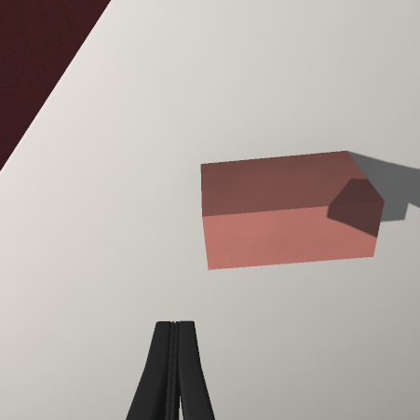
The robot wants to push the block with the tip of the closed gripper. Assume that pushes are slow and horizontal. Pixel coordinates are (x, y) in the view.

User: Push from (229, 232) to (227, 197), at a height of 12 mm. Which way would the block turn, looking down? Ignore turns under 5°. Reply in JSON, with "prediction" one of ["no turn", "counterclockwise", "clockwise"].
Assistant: {"prediction": "clockwise"}
